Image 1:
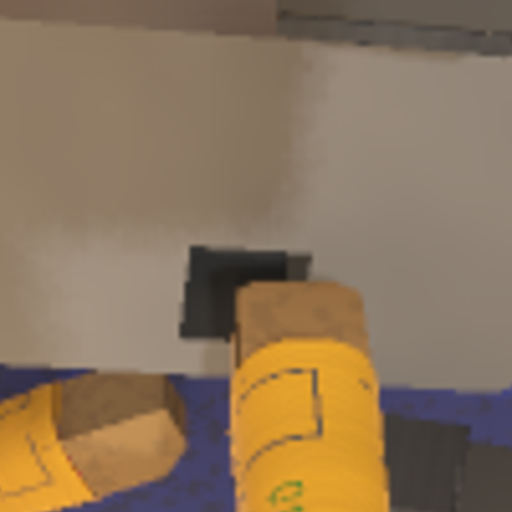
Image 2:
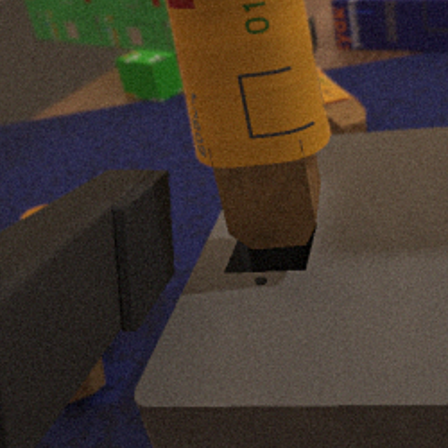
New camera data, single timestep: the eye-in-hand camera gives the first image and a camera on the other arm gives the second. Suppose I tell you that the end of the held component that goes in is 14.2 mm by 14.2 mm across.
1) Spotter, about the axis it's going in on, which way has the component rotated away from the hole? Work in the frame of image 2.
Counterclockwise
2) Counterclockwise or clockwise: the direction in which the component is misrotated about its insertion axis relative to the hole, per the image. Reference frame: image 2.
counterclockwise
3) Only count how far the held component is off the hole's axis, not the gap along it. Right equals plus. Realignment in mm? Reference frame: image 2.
-2.2 mm
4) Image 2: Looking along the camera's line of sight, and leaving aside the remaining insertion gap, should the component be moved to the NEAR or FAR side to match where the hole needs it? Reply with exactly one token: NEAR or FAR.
FAR
